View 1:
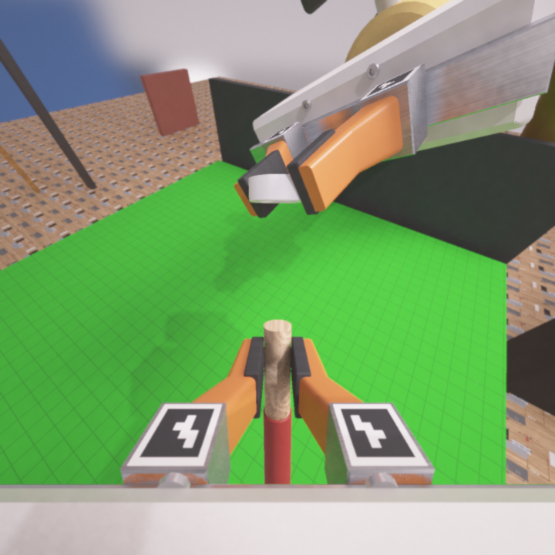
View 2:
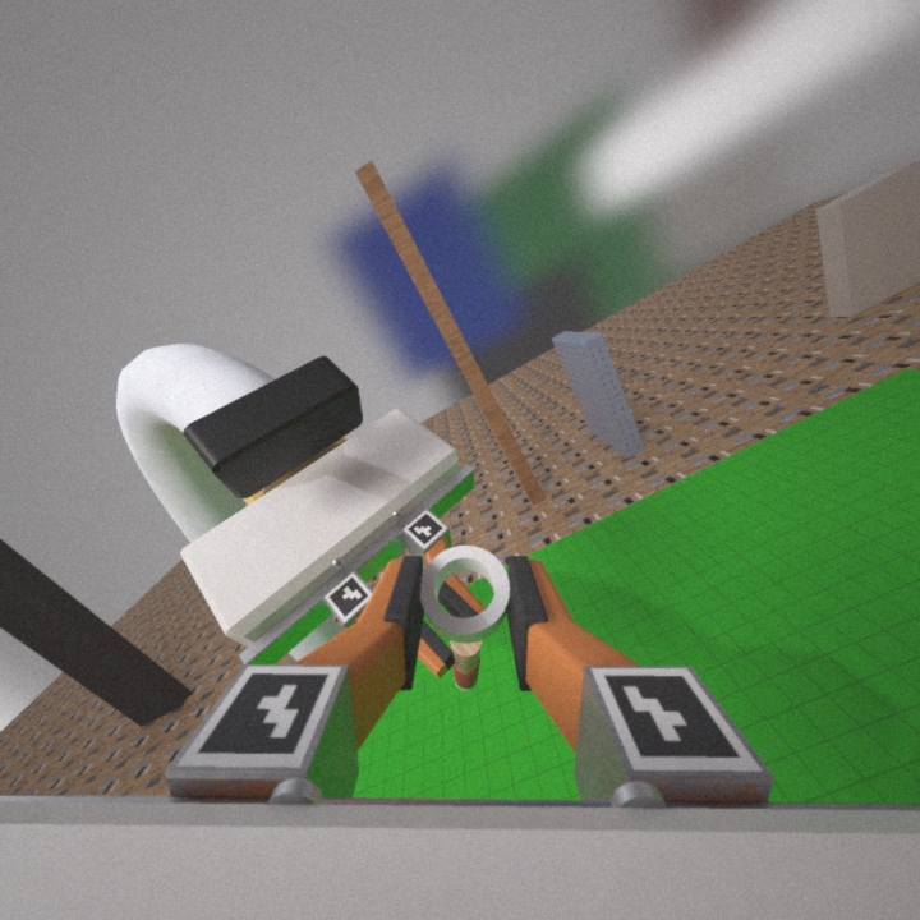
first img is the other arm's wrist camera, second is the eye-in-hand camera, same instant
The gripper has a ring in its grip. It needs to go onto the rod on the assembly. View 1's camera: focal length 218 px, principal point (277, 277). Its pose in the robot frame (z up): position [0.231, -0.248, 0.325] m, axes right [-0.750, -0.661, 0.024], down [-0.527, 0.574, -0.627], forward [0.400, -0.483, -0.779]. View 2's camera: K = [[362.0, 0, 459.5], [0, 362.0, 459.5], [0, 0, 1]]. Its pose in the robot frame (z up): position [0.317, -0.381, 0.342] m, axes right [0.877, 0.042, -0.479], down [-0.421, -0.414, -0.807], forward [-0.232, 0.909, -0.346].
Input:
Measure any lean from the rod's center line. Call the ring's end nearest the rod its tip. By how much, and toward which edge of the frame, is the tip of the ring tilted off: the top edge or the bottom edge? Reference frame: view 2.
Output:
2.9° toward the bottom edge

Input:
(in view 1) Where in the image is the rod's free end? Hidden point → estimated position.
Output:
(277, 325)

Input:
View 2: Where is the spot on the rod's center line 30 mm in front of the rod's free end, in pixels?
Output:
(466, 617)

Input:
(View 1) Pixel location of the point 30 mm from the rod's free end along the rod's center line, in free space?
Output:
(277, 257)

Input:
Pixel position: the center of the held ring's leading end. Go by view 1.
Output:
(278, 201)

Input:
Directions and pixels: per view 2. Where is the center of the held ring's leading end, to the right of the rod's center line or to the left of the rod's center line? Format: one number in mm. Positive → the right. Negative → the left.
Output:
0.0

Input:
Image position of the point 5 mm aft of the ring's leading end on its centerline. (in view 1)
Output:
(278, 188)

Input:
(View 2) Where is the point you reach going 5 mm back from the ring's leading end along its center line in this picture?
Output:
(465, 591)

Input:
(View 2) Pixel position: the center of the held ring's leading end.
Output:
(466, 598)

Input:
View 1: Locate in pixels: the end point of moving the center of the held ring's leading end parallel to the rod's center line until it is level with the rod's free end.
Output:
(278, 324)

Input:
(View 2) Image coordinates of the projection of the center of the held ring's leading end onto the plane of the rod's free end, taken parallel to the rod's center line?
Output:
(466, 640)

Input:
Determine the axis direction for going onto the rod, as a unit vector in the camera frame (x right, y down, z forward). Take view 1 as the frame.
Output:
[0.00, 0.98, 0.21]

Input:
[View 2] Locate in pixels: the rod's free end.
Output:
(466, 638)

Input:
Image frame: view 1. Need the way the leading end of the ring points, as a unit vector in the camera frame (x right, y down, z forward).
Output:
[0.00, 0.96, 0.28]

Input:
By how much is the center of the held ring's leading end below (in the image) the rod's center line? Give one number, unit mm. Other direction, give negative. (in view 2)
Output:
0.6

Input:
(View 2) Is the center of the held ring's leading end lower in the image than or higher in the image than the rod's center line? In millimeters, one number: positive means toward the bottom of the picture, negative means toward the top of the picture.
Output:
0.6

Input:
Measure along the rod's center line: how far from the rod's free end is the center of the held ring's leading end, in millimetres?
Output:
51.8 mm

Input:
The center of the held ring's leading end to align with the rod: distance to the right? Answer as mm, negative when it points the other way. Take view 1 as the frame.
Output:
-0.4

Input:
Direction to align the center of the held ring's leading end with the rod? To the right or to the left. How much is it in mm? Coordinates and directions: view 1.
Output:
0.4 mm left

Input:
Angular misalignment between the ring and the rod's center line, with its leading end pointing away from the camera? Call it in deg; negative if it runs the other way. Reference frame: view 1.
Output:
4.2
